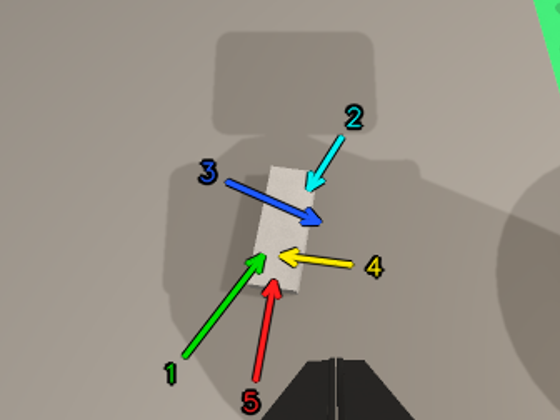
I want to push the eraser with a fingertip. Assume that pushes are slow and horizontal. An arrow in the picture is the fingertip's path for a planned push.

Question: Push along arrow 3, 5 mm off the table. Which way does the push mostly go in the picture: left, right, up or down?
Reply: right

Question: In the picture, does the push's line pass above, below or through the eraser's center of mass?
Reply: Above it

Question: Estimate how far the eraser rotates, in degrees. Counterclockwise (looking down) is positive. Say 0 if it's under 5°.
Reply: -44
